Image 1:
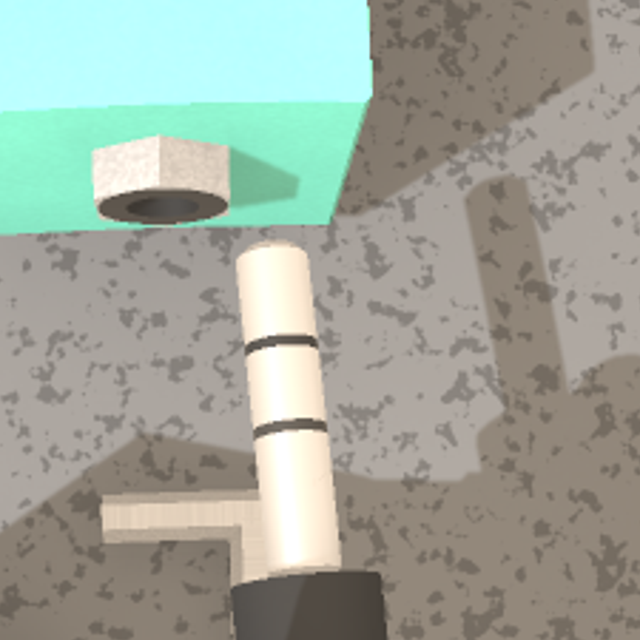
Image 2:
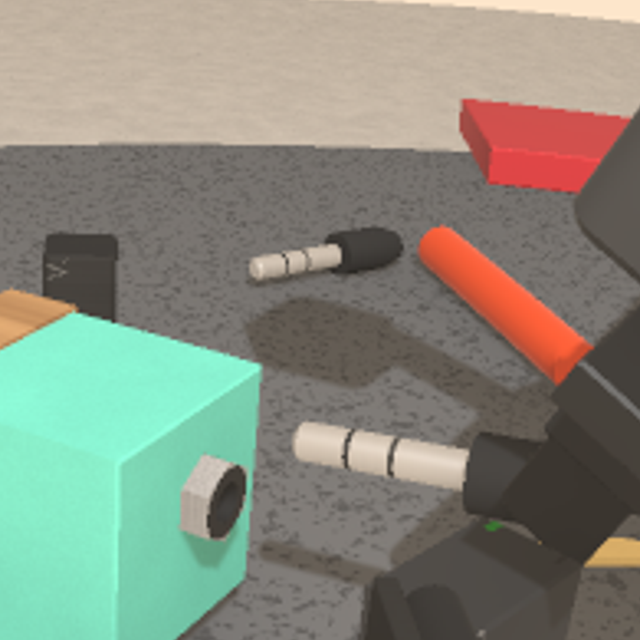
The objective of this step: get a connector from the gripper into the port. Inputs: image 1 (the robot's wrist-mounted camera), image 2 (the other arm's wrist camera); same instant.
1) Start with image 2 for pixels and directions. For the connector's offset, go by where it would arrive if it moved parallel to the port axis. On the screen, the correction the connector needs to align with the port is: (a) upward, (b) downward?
(b) downward
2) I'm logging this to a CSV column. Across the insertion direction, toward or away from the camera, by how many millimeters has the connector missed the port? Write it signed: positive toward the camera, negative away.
-3.4
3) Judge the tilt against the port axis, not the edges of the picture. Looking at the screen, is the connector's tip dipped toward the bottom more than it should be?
Yes
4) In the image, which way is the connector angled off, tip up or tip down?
Tip down
